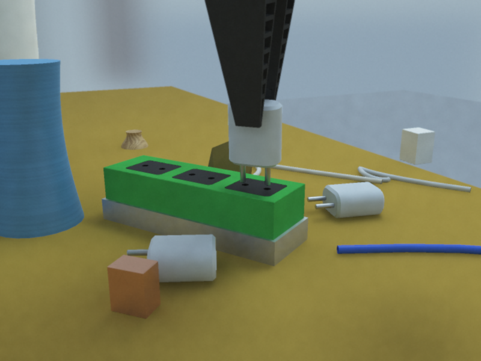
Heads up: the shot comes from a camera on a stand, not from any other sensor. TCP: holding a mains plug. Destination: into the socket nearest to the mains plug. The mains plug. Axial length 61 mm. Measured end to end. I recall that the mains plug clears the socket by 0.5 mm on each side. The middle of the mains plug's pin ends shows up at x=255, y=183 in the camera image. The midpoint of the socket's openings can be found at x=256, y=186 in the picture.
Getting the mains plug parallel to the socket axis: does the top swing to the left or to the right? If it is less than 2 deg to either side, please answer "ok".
ok
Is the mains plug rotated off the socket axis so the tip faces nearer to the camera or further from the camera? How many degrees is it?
further, 5 deg
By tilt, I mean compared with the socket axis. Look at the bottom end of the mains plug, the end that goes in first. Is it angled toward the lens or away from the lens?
away
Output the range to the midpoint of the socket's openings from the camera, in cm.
37.6 cm
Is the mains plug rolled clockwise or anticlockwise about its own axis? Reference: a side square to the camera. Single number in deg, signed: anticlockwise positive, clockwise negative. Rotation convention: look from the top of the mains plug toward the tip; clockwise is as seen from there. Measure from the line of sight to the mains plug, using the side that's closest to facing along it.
-17
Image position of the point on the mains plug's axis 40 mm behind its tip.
x=255, y=131
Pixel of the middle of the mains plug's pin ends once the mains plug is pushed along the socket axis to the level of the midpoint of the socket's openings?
x=255, y=187
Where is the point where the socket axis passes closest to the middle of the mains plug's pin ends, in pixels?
x=256, y=182
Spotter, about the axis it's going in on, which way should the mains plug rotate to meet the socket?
Clockwise
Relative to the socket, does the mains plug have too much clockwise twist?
No.
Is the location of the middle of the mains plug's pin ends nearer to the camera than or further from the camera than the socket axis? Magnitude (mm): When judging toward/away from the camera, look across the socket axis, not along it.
Hard to tell from this view: somewhere between 10.0 mm nearer and 1.0 mm further. I'd look again from closer, or from another side.
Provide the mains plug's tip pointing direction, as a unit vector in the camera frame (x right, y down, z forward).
[0.02, 0.92, 0.38]
